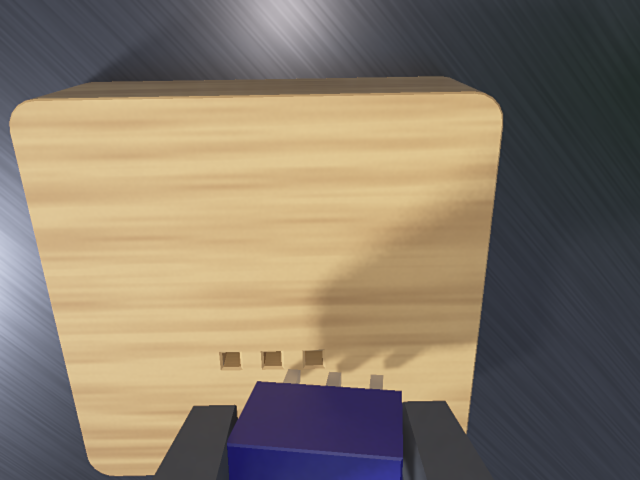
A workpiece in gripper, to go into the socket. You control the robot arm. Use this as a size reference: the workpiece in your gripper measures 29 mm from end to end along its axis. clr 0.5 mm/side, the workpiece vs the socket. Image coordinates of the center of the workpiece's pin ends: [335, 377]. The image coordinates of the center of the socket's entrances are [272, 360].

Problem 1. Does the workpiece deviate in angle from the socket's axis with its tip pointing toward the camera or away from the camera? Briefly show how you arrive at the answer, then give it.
Tip at [335, 377]
20 mm back along its center line: [321, 441]
If it were straight, that would be at [340, 456]
The difference has a component of 13.0 px toward the camera
At about 4.9 px/mm, that's 13.0 / 4.9 = 2.7 mm
Its tail end leans asin(2.7 / 20) = 8° that way, so its tip points away from the camera
Answer: away
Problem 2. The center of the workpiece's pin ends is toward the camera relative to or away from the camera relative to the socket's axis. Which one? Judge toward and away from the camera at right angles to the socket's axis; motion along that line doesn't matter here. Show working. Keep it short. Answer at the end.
Tip at [335, 377], socket at [272, 360]
Gap along the axis ≈ 1.7 mm
Pushed straight in, it lands at [334, 372]
Its miss has a component of 11.0 px away from the camera
Scale that way ≈ 4.27 px/mm
Offset = 11.0 / 4.27 = 2.6 mm
Answer: away
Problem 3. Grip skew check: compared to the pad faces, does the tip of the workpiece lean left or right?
right
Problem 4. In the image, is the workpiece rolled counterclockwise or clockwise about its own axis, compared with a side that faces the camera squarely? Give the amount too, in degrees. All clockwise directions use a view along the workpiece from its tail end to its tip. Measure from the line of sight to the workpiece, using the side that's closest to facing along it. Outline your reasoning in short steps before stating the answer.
Across its tip, its midline runs from [288, 374] to [383, 380]
Square to the camera, that would run from [289, 366] to [382, 389]
So it's rolled about 11° counterclockwise
Answer: counterclockwise, 11°
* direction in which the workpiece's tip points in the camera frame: [0.14, -0.25, 0.96]
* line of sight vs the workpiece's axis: 30°
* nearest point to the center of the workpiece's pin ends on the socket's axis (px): [271, 365]
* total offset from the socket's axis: 12.4 mm
